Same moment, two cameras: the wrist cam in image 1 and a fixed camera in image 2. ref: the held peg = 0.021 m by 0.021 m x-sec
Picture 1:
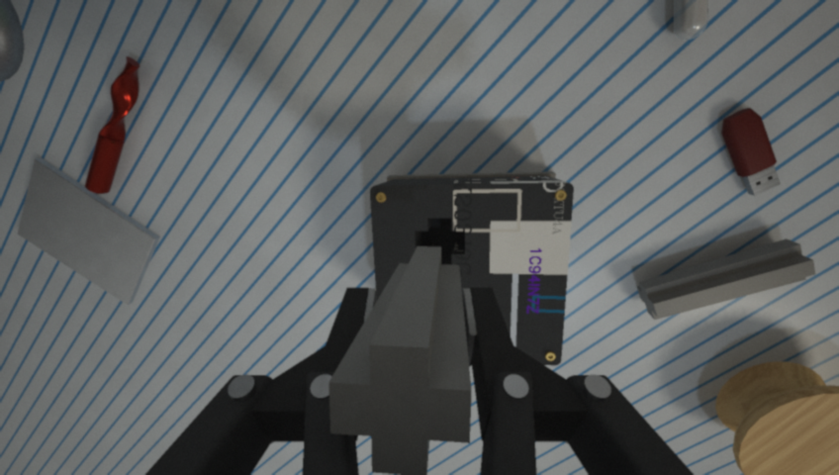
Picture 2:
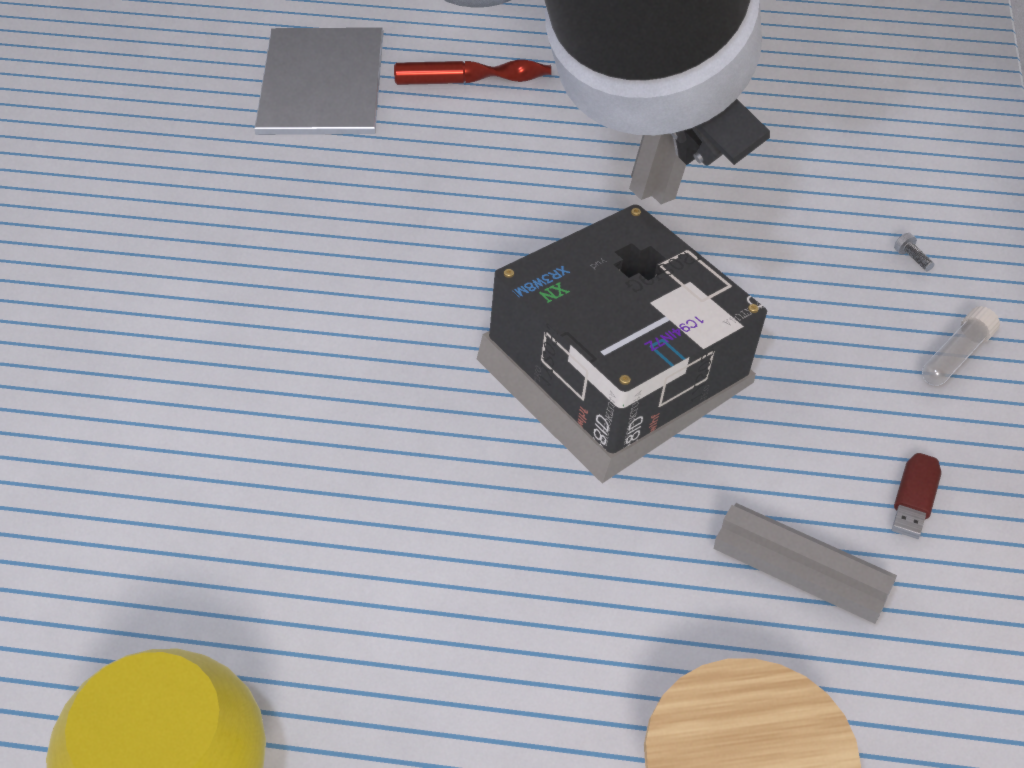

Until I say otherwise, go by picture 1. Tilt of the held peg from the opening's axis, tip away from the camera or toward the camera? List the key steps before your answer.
Tip at (428, 275)
50 mm back along its center line: (414, 340)
If it were straight, that would be at (401, 354)
The difference has a component of 16.9 px toward the camera
At about 4.11 px/mm, that's 16.9 / 4.11 = 4.1 mm
Its back end leans asin(4.1 / 50) = 5° that way, so its tip points away from the camera
Answer: away
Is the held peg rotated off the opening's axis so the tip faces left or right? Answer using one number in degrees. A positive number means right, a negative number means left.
-2
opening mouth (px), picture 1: (439, 242)
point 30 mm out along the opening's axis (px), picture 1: (433, 261)
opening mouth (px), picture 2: (639, 261)
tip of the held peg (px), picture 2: (652, 187)
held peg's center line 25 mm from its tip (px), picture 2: (666, 142)
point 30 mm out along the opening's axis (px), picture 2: (649, 212)
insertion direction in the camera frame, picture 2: [-0.07, 0.68, 0.73]
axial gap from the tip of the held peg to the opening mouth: 44.4 mm
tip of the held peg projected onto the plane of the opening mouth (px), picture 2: (638, 262)
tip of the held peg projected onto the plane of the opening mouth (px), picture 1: (439, 244)
